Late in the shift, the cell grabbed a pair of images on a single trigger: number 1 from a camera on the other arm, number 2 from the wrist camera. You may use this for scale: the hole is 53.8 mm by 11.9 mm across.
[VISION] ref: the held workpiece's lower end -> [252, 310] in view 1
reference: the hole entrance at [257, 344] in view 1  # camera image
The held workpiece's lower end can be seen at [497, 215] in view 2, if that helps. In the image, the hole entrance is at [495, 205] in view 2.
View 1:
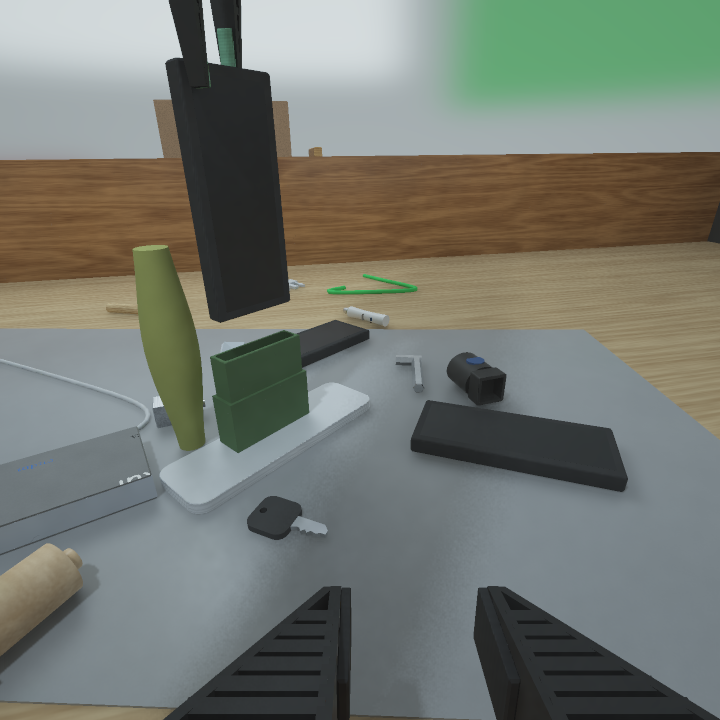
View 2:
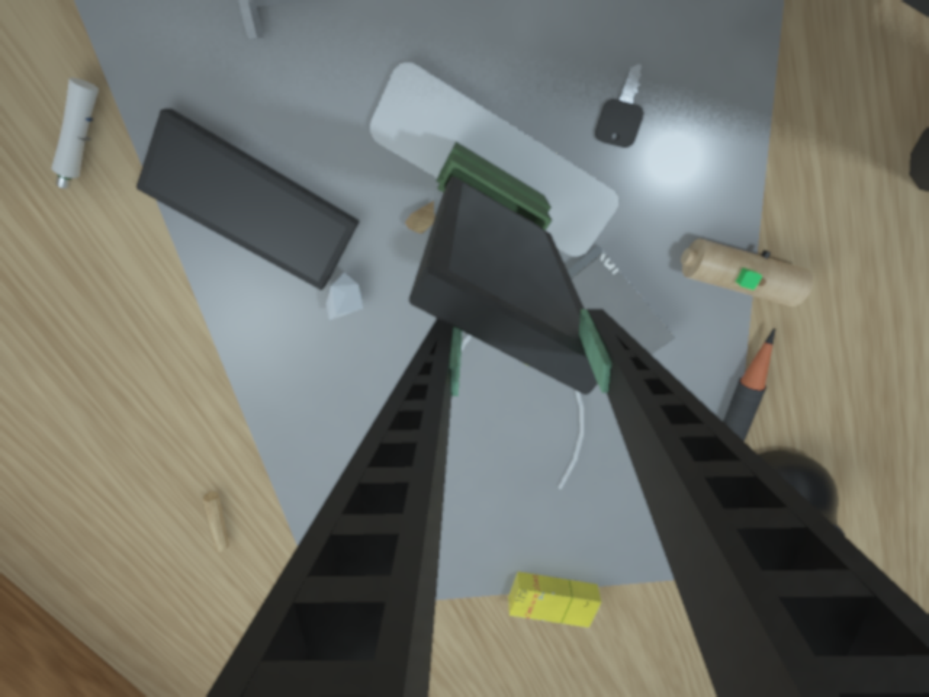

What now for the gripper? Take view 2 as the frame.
It's lined up and straight, so guide it straight in.
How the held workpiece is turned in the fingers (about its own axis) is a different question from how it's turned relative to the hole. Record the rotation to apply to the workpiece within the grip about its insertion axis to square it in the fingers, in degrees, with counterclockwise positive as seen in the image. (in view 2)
+32°
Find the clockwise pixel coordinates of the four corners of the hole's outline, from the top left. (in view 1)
[214, 356], [283, 330], [295, 334], [225, 361]
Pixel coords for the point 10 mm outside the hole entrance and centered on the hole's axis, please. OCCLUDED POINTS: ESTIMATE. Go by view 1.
[255, 330]
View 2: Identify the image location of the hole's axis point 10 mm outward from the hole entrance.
[495, 209]
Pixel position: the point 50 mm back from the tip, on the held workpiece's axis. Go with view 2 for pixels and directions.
[501, 247]
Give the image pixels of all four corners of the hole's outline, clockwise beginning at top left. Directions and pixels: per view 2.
[453, 165], [547, 221], [534, 241], [441, 187]
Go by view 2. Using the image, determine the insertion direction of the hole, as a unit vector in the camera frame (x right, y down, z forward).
[0.01, -0.45, 0.89]
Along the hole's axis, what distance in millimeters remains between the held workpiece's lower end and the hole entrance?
23 mm
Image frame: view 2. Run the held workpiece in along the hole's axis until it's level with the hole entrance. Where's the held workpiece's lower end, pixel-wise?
[496, 204]
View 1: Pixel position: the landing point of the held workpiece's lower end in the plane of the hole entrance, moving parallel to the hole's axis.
[257, 345]
